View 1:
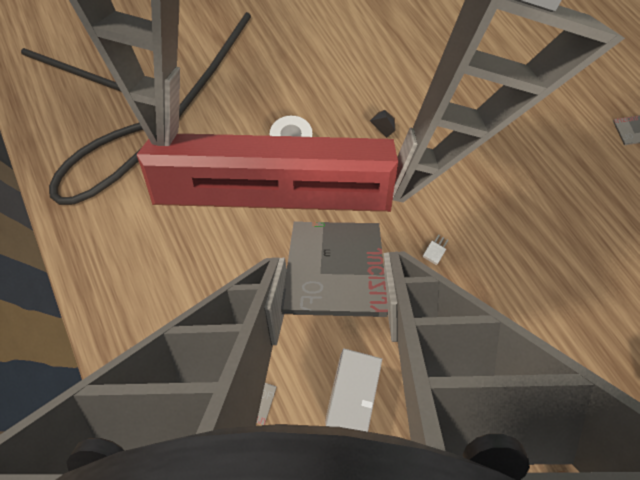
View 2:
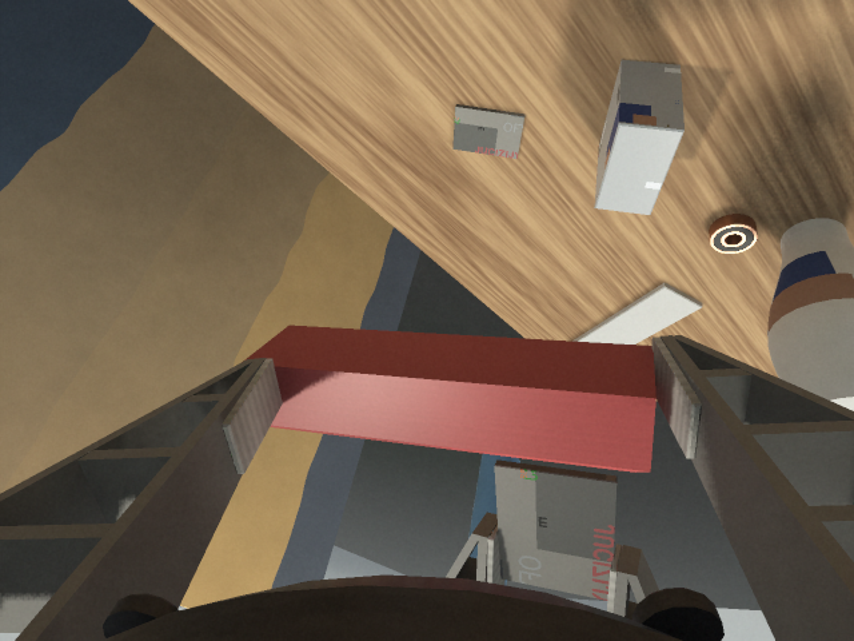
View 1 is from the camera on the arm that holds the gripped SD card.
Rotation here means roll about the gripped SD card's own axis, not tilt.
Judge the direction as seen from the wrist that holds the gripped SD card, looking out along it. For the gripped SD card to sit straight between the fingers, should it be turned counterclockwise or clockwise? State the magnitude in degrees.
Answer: counterclockwise, 5.4°
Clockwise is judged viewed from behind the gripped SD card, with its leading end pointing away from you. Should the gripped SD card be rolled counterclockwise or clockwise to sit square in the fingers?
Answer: counterclockwise
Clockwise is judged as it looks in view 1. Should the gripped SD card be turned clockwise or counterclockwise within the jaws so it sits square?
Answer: counterclockwise
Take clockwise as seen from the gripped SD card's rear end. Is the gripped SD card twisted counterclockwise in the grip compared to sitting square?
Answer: no
